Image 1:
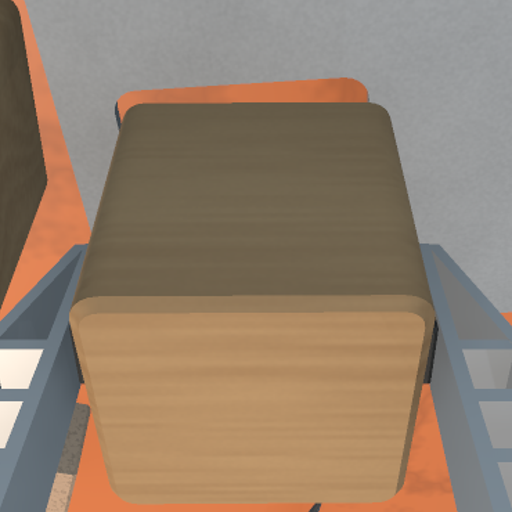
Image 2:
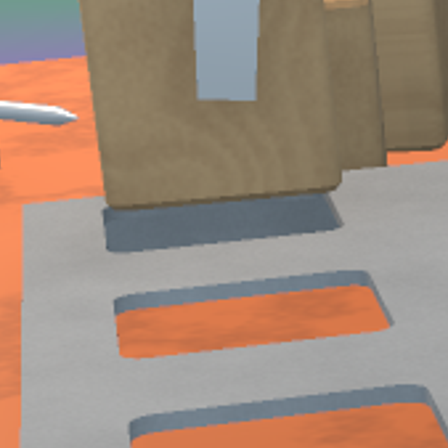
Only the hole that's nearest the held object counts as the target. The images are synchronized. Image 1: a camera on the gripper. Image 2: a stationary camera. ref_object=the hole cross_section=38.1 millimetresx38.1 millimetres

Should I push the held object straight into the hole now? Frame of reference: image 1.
Not yet. Twist the held object 3.8° counterclockwise, as seen from its rear end. Move the held object 1.4 mm left and 1.7 mm farther from the camera. Then push it straight in.

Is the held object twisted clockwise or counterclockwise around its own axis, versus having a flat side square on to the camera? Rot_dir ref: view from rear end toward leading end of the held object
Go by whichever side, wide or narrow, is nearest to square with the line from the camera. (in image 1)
counterclockwise

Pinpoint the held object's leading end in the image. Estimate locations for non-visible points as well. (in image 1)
[258, 204]

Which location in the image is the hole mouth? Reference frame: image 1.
[250, 188]

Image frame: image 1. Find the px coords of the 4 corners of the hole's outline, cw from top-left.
[109, 92], [369, 75], [367, 267], [153, 279]

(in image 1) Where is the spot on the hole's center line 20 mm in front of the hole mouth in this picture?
[247, 272]

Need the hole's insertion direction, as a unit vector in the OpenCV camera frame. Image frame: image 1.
[-0.01, -0.64, 0.77]

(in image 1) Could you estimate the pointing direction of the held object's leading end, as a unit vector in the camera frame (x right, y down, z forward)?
[-0.01, -0.64, 0.77]

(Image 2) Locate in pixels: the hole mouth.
[220, 217]

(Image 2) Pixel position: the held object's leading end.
[225, 180]

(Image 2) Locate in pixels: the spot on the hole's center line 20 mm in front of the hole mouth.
[206, 98]

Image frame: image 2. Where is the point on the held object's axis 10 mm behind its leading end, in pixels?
[218, 120]

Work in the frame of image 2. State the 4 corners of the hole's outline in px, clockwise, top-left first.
[101, 206], [323, 183], [346, 229], [107, 255]

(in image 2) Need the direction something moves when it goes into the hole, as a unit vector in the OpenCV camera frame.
[0.06, 0.94, 0.34]

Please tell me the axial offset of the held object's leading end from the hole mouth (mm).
6.5 mm

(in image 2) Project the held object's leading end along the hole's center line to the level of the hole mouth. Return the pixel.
[230, 218]

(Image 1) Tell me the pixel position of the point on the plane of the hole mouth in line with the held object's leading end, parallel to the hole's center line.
[259, 179]
